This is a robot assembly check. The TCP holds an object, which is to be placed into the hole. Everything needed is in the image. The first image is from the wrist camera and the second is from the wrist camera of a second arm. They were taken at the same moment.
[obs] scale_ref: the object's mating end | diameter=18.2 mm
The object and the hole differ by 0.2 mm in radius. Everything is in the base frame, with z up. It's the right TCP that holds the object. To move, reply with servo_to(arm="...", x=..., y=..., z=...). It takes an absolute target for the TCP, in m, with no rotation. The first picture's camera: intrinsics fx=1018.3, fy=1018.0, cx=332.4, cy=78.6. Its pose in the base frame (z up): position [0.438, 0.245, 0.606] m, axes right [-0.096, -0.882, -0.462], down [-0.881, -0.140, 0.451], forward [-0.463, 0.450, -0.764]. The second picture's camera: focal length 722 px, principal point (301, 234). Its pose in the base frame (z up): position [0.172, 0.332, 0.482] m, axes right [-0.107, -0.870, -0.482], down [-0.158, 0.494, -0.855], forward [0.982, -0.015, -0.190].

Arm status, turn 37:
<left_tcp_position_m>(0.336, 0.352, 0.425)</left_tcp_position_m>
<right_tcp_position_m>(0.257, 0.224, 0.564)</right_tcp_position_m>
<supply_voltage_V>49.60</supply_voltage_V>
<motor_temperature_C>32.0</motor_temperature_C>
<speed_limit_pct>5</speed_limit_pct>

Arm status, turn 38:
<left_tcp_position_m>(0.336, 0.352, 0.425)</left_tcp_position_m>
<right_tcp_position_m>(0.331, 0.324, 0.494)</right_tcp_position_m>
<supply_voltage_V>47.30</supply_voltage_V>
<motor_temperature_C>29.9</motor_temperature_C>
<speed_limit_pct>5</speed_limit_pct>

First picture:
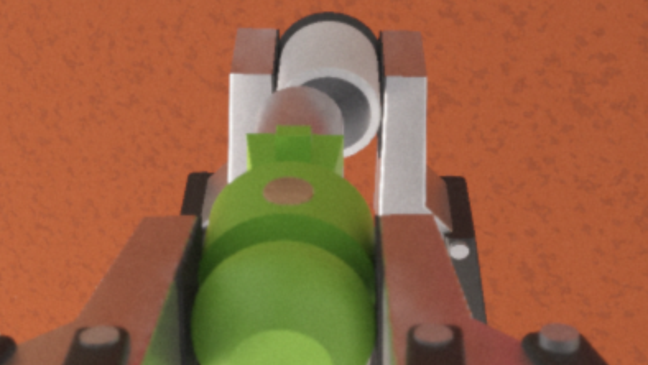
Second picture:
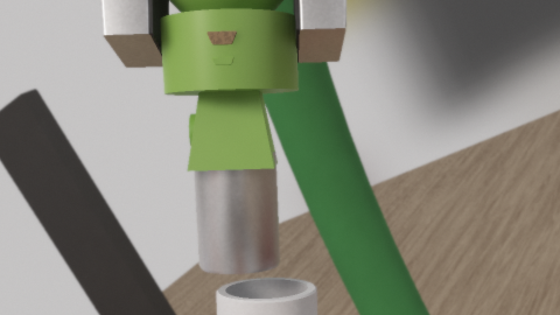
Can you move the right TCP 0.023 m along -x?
servo_to(arm="right", x=0.308, y=0.324, z=0.494)

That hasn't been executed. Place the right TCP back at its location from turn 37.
servo_to(arm="right", x=0.257, y=0.224, z=0.564)
